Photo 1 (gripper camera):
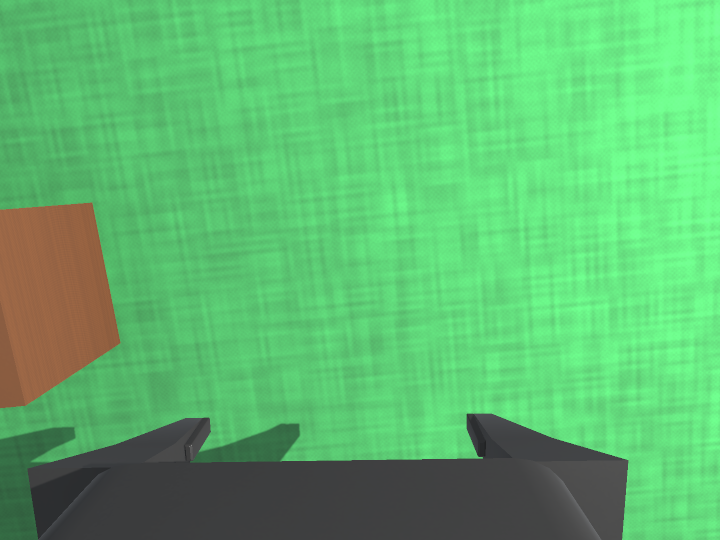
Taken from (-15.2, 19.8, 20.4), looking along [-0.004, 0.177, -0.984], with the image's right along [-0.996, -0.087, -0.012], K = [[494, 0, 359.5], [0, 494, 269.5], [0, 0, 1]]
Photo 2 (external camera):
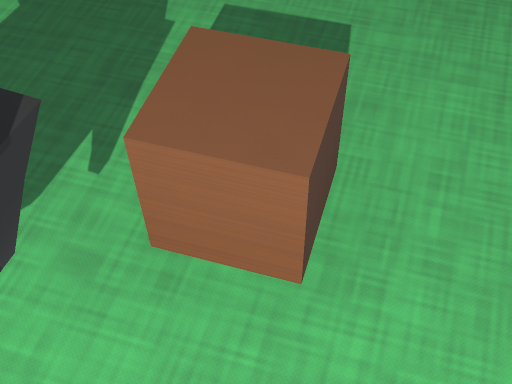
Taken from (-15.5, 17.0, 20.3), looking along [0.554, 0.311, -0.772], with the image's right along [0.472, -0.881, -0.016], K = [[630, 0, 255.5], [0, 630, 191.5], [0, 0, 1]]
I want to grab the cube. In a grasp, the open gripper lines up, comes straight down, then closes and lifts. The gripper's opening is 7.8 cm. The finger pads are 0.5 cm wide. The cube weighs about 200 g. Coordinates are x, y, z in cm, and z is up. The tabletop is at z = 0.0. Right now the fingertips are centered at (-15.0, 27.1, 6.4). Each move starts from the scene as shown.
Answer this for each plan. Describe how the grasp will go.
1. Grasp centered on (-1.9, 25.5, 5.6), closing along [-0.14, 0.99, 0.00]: It's held firmly, and lifts cleanly.
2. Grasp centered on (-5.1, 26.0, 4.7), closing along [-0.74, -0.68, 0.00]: It slips out as the fingers close.
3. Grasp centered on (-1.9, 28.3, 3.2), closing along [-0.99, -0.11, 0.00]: It's held firmly, and lifts cleanly.
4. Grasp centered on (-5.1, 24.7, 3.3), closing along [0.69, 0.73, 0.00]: A finger hits the cube on the way in.
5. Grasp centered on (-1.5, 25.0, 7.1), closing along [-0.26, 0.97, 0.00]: The fingers miss it, and close on air.
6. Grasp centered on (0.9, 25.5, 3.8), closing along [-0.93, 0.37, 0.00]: A finger hits the cube on the way in.
